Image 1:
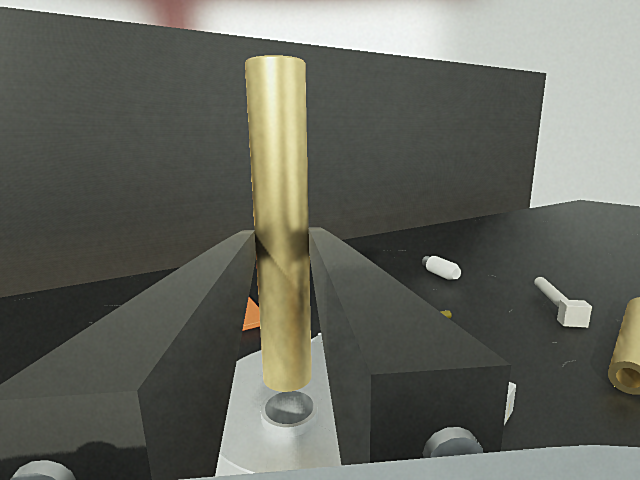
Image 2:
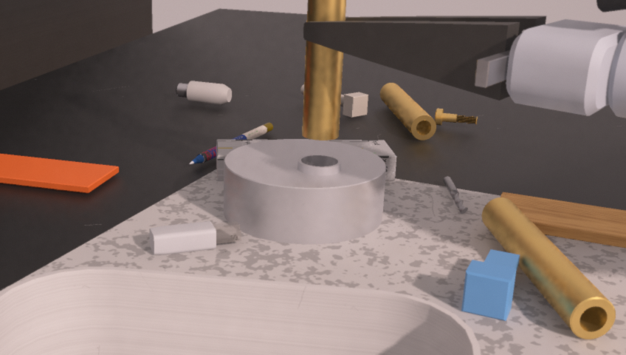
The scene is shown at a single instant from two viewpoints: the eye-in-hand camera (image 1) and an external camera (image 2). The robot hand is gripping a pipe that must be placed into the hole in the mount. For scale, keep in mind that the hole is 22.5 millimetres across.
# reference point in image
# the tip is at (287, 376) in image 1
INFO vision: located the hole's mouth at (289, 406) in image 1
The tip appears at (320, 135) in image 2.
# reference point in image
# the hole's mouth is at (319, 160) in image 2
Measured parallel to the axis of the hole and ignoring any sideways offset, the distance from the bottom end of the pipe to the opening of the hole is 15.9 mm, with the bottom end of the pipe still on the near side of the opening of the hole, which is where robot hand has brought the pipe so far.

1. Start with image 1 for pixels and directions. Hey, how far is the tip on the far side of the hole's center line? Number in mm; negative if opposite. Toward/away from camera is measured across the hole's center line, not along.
0.1

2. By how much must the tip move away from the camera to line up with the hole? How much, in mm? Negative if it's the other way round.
-0.1

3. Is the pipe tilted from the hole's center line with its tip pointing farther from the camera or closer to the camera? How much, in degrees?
0 degrees

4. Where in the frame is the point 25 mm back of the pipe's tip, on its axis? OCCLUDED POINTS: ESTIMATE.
(285, 326)

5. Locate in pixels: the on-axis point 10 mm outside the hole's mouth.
(288, 387)

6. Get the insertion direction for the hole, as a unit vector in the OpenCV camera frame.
[0.02, 0.97, 0.25]

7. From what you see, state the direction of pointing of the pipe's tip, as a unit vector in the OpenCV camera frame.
[0.01, 0.97, 0.26]

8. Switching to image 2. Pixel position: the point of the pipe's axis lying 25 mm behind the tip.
(322, 94)

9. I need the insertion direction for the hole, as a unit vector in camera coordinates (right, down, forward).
[-0.04, 0.95, 0.32]

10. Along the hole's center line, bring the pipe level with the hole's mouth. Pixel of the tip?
(319, 160)

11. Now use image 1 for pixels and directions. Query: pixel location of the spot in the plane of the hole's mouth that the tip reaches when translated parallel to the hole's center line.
(288, 406)
